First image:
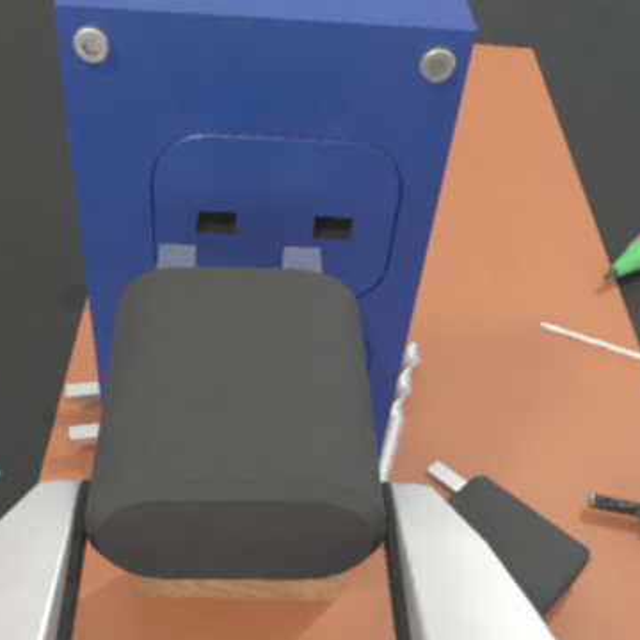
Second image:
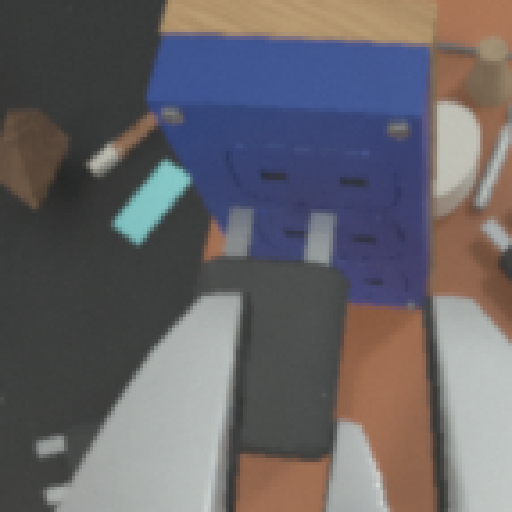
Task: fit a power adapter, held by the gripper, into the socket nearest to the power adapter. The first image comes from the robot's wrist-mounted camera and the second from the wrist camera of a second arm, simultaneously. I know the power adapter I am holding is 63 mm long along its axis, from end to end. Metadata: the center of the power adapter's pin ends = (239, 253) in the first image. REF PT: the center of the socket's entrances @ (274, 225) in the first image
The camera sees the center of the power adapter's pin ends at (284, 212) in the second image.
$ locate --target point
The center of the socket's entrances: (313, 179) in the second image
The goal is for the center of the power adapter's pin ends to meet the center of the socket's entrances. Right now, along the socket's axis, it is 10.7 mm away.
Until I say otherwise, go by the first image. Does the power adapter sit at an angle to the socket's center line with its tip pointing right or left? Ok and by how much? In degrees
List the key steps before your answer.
Tip at (239, 253)
50 mm back along its center line: (237, 464)
If it were straight, that would be at (234, 469)
The difference has a component of 3.2 px right
At about 7.08 px/mm, that's 3.2 / 7.08 = 0.5 mm
Its back end leans asin(0.5 / 50) = 1° that way, so its tip points left
Answer: 1 degree left
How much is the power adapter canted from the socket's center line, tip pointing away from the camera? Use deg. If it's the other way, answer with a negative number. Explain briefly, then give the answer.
If it were straight, the power adapter would be seen about 37° from end-on
It's seen about 36° from end-on
Its back end leans 37 - 36 = 1° towards the camera, so its tip points away from the camera
Answer: 1
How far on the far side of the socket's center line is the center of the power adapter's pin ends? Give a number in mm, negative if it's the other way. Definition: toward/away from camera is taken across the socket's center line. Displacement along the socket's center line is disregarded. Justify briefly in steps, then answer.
The first image: tip at (239, 253), socket at (274, 225)
The second image: tip at (284, 212), socket at (313, 179)
Let g be the gap along the axis, d the offset away from the first image's camera, and s the offset to the right in the first image
s ≈ -6.4 mm
In the first image it looks 4.8 mm out along the axis: 0.58 g + 0.82 d + 0.03 s = 4.8
In the second image it looks 9.8 mm out along the axis: 0.91 g + 0.4 d - 0.09 s = 9.8
Solving: g = 10.8 mm, d = -1.6 mm
Answer: -1.6
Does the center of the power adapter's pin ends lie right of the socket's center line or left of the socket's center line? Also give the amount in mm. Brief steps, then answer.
Tip at (239, 253), socket at (274, 225)
Gap along the axis ≈ 10.7 mm
Pushed straight in, it lands at (240, 219)
Its miss has a component of 34.0 px left
Scale that way ≈ 5.33 px/mm
Offset = 34.0 / 5.33 = 6.4 mm
Answer: 6.4 mm left
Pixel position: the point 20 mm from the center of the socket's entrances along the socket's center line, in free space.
(275, 293)
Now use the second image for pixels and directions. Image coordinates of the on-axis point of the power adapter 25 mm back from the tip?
(270, 301)
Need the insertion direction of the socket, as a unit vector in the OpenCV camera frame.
[0.11, -0.93, 0.35]
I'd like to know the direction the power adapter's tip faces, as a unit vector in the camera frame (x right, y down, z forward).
[0.10, -0.92, 0.37]
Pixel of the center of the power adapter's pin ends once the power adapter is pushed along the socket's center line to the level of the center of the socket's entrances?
(290, 175)
